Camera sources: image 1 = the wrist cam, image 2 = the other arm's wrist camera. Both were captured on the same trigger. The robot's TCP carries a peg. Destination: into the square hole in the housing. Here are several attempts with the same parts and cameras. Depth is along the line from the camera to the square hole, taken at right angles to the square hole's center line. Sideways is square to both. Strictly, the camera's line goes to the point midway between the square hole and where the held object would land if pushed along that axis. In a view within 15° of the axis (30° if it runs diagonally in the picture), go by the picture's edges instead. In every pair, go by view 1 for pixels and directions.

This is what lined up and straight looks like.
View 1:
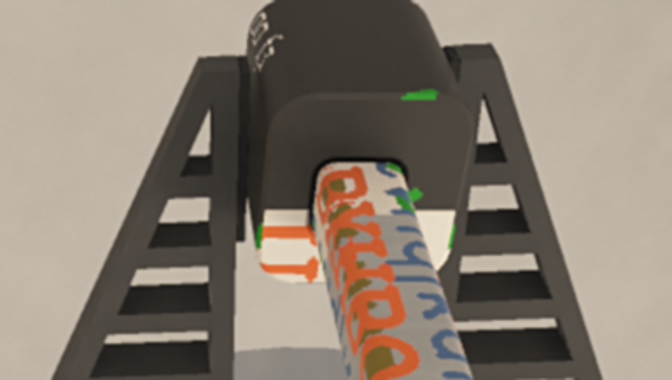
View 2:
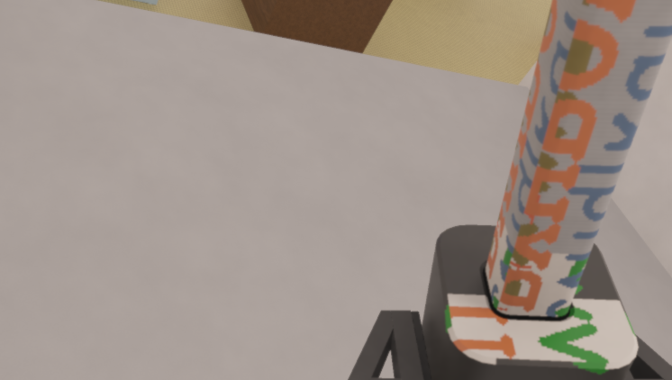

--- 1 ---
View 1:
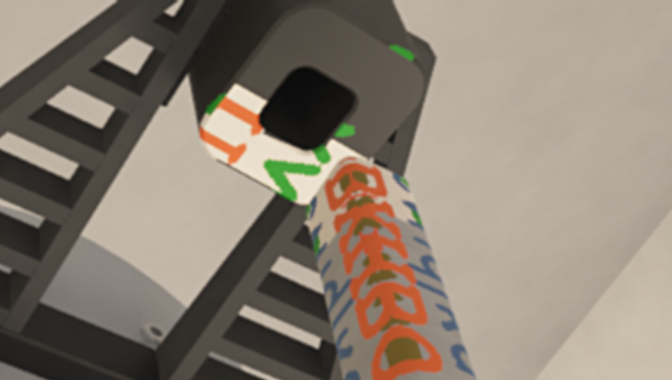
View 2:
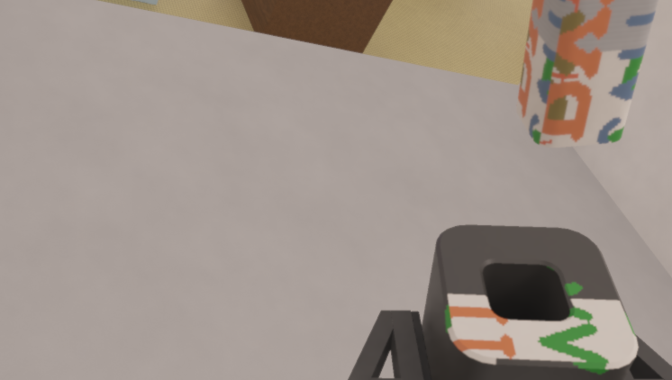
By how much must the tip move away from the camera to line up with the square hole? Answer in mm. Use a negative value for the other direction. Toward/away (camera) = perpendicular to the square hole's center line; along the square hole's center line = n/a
+1.6

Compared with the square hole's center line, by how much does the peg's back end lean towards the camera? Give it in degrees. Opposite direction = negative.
+3.8

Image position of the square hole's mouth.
(306, 111)

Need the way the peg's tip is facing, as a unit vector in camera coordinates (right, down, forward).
[0.02, -0.65, 0.76]
